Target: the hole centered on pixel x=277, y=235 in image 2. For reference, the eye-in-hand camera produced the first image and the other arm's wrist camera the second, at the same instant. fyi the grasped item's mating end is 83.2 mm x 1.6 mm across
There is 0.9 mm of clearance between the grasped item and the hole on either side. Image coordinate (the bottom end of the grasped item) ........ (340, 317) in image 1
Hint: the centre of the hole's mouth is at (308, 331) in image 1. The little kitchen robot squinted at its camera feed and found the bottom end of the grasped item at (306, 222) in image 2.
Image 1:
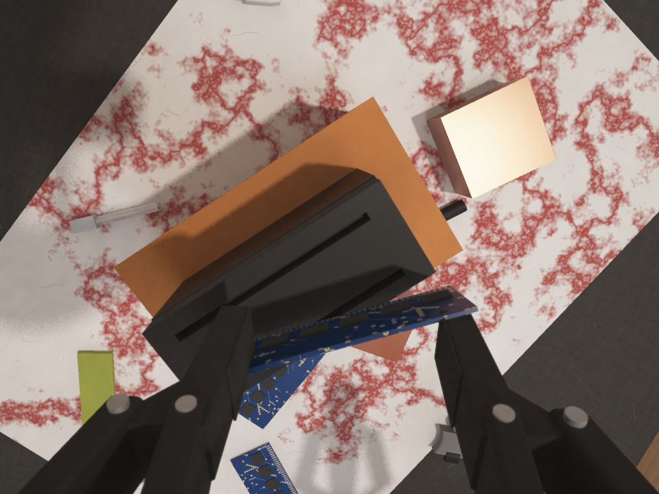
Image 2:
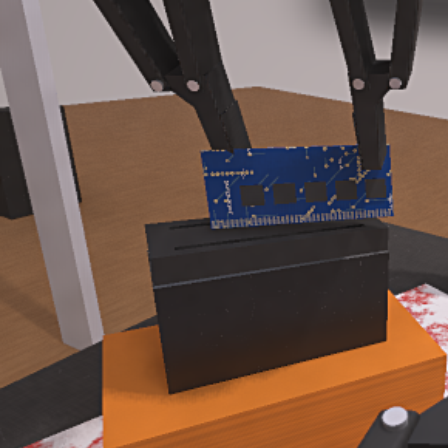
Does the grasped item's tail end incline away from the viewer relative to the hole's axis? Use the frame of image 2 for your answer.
yes
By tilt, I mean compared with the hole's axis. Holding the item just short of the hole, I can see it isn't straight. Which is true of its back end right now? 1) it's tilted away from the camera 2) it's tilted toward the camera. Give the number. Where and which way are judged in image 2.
1
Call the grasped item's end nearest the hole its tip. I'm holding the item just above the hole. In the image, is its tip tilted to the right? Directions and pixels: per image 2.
Yes
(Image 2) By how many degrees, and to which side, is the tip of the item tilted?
3.1° to the right
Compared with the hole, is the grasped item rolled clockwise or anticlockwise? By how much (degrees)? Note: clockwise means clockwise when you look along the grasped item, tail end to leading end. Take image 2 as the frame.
16.6 degrees clockwise
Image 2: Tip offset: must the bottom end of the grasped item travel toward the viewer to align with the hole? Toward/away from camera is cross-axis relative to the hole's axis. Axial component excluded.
yes
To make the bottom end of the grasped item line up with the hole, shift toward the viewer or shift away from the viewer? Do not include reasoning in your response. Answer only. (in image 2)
toward
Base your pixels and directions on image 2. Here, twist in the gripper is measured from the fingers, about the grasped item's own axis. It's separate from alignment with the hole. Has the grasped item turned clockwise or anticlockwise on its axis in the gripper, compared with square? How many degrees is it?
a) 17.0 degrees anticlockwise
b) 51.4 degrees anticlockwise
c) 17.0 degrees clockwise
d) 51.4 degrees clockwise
a
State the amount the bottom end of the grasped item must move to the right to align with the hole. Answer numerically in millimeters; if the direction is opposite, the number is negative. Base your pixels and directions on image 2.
-13.2
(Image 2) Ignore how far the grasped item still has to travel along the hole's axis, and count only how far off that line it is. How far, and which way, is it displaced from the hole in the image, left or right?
13.2 mm right
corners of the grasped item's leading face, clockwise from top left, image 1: (237, 343), (444, 286), (445, 290), (238, 347)
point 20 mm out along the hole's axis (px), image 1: (310, 354)
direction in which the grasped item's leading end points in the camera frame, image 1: [0.04, -0.09, 1.00]
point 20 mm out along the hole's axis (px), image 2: (275, 195)
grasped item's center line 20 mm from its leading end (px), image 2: (302, 181)
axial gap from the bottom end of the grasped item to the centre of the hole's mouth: 5.3 mm
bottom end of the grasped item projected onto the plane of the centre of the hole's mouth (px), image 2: (306, 232)
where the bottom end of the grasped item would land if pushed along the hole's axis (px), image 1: (338, 312)
